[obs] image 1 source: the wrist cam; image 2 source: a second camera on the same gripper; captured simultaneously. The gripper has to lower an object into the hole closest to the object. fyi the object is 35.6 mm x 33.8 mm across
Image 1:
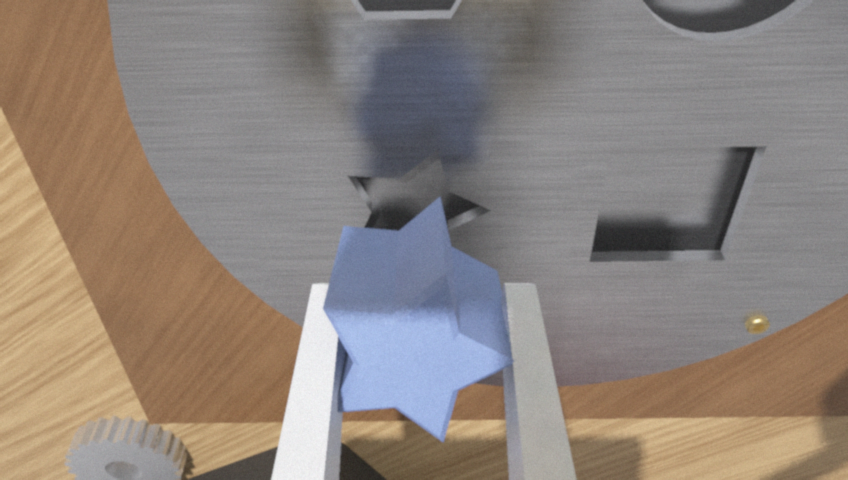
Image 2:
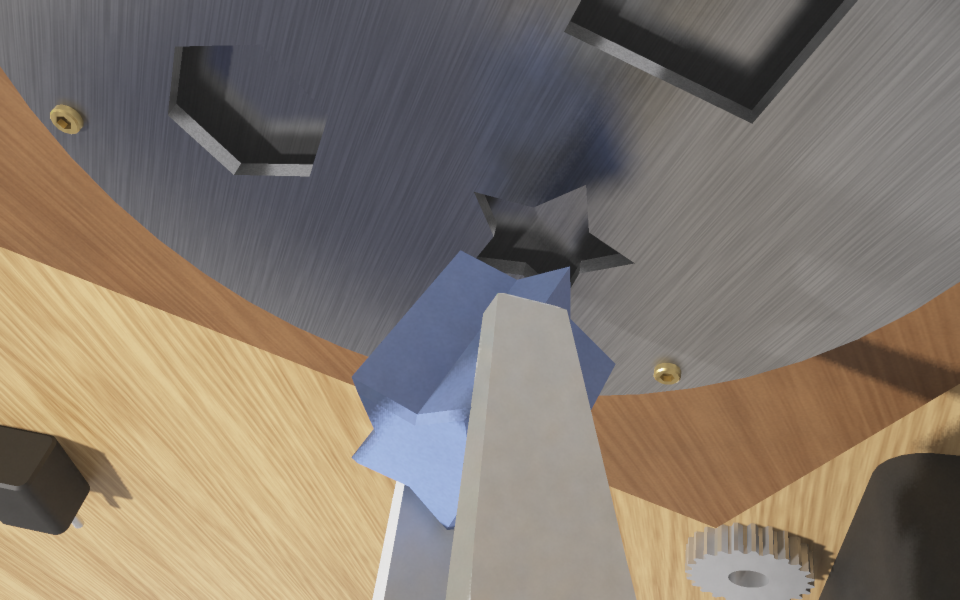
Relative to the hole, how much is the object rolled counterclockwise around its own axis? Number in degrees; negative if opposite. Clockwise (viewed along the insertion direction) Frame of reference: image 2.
-0.9

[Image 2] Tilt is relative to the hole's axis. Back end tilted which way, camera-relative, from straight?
Toward the camera.

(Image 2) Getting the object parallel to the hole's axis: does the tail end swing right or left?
right

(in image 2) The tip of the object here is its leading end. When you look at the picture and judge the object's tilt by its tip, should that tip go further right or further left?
The tip should go further left.
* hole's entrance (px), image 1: (413, 211)
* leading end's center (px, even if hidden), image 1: (413, 268)
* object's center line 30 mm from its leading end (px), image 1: (412, 340)
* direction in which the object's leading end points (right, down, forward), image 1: [0.00, -0.41, 0.91]
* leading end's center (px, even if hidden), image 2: (527, 319)
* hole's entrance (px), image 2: (543, 245)
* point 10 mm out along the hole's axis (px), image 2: (536, 280)
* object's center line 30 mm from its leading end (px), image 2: (452, 428)
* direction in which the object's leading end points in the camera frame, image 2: [0.46, -0.59, 0.67]
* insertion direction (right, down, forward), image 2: [0.20, -0.74, 0.65]
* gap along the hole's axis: 2.05 cm
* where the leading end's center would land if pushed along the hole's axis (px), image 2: (543, 245)
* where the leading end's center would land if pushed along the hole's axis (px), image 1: (414, 211)

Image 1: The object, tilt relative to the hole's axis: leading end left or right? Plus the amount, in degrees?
right, 0.2°

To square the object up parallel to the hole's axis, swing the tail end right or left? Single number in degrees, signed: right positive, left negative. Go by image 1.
0.2
